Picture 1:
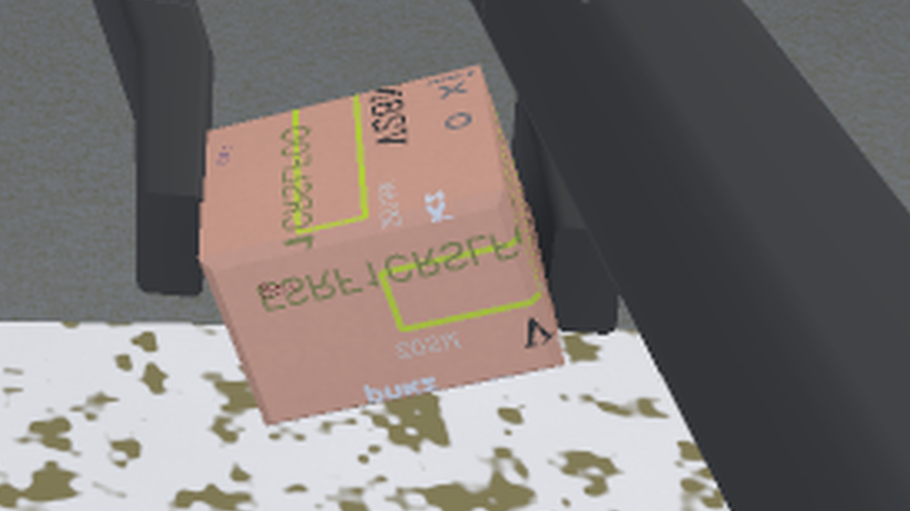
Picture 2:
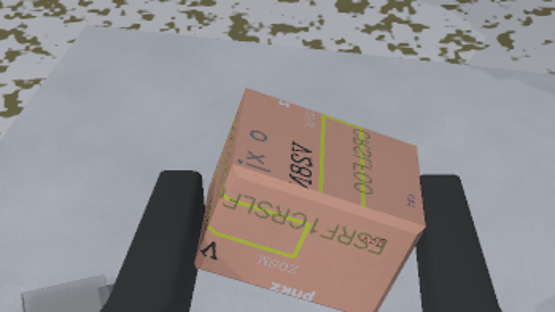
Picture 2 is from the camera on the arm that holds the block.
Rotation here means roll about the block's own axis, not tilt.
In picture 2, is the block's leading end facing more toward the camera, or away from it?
away
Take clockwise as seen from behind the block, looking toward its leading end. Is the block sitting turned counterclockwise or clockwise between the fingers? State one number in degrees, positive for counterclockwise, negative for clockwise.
-20.7
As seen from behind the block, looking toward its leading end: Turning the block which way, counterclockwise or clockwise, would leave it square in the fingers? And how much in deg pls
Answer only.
counterclockwise, 20.7°
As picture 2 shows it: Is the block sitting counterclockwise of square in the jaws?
no
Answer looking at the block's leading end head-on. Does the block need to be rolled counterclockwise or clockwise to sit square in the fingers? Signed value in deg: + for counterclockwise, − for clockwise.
-20.7
